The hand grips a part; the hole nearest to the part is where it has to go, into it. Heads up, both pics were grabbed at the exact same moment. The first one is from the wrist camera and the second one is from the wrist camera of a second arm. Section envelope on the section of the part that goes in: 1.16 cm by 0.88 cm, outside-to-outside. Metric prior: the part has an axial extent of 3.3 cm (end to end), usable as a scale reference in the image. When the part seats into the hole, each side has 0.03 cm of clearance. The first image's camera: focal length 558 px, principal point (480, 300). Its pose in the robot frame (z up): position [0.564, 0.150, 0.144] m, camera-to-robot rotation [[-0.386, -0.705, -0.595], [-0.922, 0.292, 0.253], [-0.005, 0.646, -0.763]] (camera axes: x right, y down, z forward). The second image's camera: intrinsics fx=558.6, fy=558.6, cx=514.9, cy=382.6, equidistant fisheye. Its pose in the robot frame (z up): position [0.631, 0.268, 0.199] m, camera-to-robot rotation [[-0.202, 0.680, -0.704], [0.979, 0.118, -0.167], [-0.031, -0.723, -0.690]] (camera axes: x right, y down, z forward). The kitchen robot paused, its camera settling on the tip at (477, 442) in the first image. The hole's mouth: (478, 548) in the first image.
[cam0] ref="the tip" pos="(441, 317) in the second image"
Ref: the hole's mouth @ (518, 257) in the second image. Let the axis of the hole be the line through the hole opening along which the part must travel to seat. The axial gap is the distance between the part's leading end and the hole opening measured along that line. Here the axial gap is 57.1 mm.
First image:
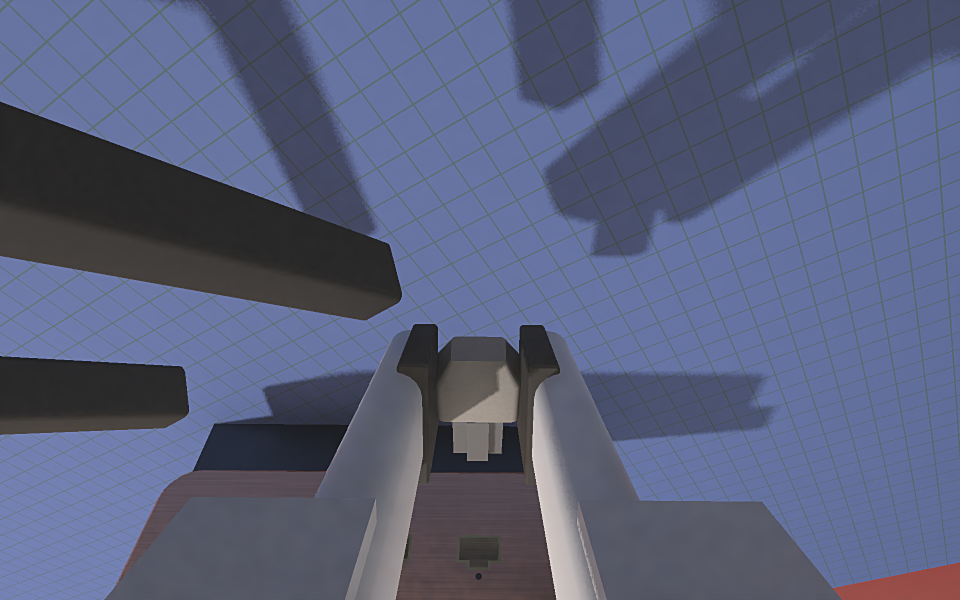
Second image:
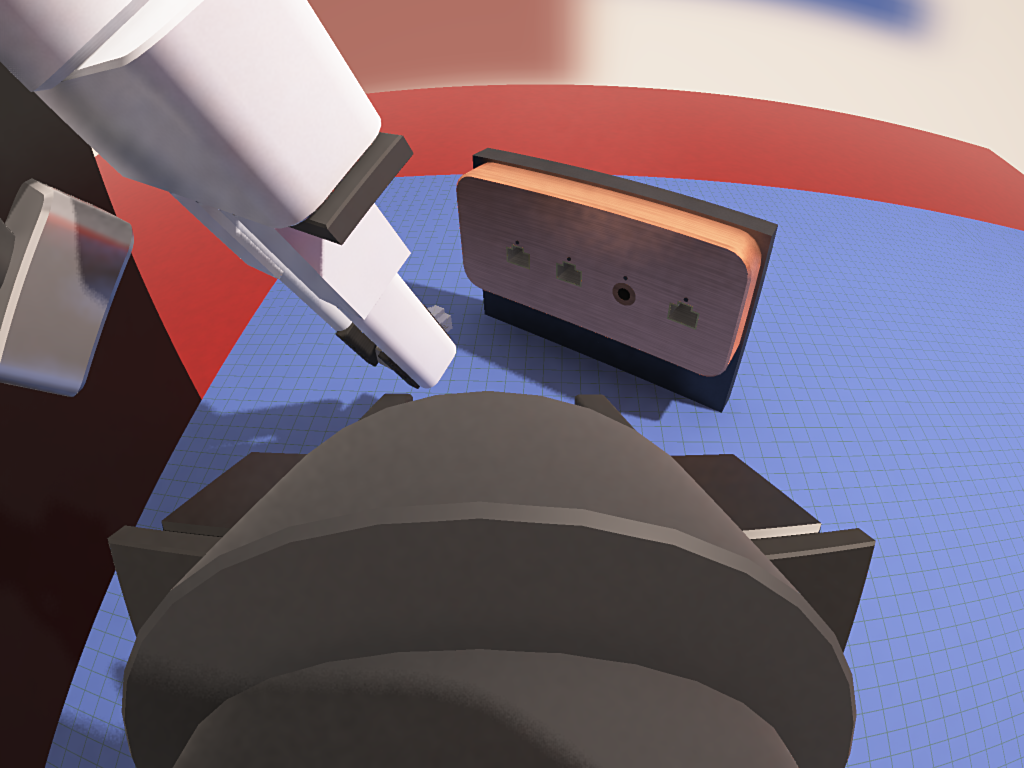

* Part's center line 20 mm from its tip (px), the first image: (478, 389)
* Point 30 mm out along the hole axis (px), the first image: (479, 497)
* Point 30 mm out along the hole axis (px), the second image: (479, 287)
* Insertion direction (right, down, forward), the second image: [0.57, -0.58, 0.58]
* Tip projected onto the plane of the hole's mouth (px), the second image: (519, 256)
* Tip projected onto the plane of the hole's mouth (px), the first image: (476, 551)

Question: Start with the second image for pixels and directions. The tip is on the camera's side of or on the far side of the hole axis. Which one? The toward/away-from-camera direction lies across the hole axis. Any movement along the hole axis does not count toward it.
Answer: Camera's side

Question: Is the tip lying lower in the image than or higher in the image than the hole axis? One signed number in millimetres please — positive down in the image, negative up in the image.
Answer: -0.1
